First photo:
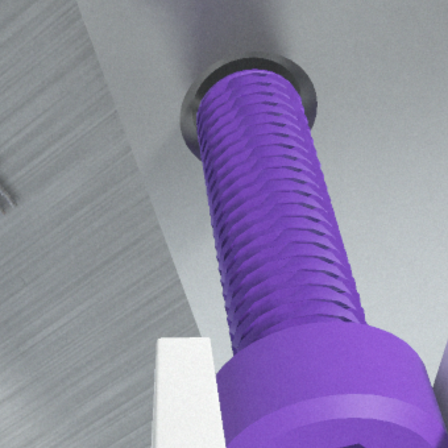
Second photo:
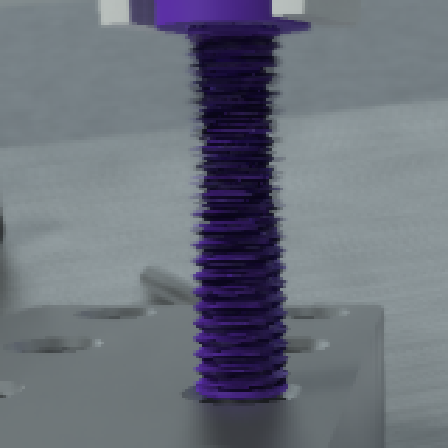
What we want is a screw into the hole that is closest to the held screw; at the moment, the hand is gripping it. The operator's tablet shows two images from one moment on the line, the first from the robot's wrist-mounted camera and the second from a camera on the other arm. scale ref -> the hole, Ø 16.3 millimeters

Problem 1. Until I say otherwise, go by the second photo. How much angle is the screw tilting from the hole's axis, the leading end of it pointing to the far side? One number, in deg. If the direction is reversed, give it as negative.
0
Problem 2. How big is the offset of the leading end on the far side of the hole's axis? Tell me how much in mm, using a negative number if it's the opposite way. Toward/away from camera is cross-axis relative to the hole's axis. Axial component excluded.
0
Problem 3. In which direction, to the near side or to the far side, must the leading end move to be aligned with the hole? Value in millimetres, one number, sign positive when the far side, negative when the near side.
0
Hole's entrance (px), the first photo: (248, 115)
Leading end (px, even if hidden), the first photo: (248, 115)
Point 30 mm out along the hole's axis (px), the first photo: (276, 240)
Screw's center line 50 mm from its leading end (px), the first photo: (301, 348)
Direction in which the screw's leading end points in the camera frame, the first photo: [-0.02, -0.73, 0.68]
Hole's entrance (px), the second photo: (242, 391)
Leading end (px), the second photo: (242, 390)
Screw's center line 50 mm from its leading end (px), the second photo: (235, 86)
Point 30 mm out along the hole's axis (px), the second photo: (237, 211)
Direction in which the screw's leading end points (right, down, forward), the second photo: [0.01, 0.99, 0.13]
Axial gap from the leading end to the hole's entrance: 0 mm
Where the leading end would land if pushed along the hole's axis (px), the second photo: (242, 391)
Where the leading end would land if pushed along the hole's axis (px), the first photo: (247, 114)
